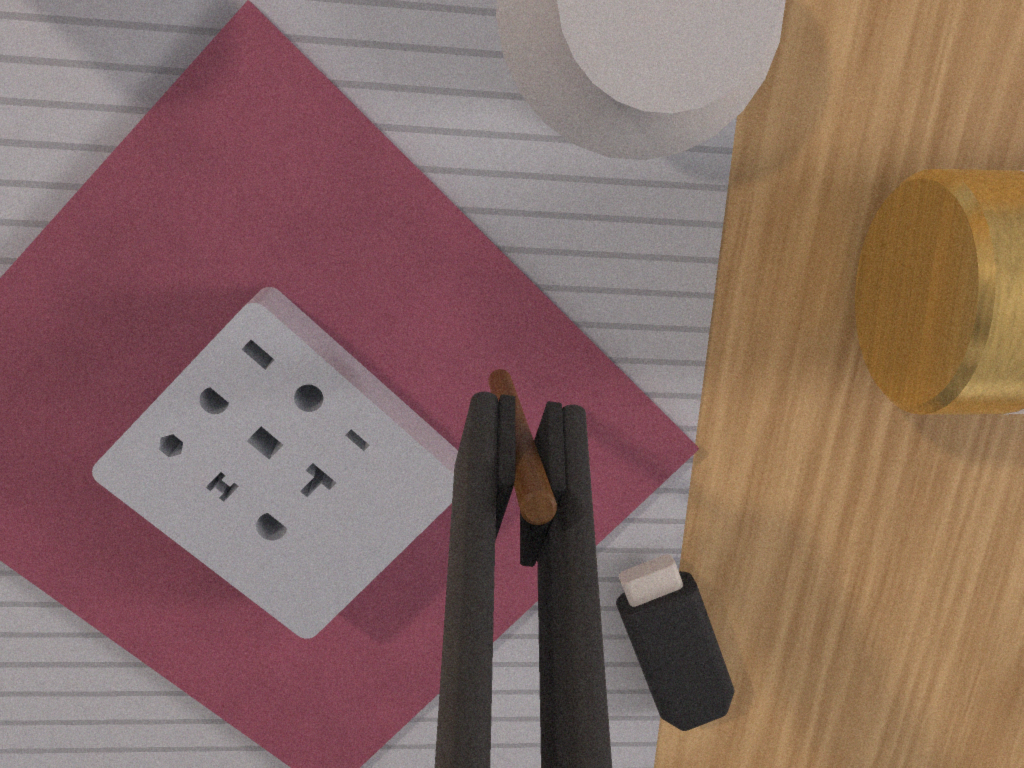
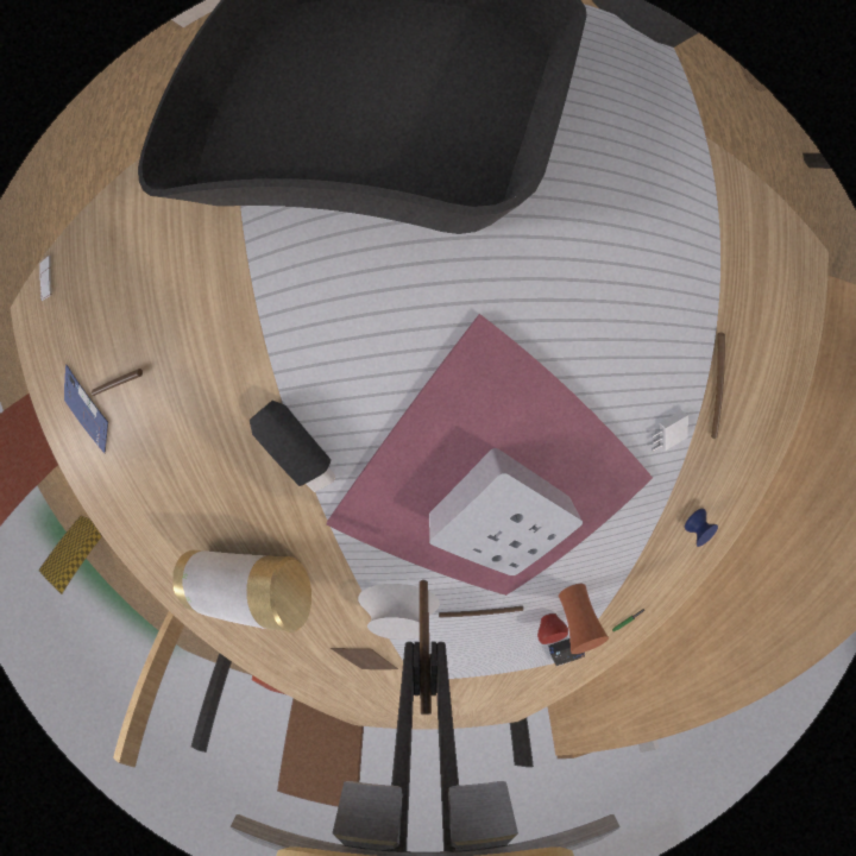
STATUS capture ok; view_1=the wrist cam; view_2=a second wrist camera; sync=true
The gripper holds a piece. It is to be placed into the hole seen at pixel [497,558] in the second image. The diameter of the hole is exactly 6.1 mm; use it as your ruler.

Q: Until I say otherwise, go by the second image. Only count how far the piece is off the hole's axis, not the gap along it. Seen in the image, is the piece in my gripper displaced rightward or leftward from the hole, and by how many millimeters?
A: Leftward, 40 mm
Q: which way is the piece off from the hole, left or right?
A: left
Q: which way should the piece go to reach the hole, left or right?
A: right
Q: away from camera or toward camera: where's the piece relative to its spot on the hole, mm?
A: away from camera, 6 mm
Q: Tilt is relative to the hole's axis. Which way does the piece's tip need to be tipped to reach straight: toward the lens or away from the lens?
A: Away from the lens, by 2.2°.
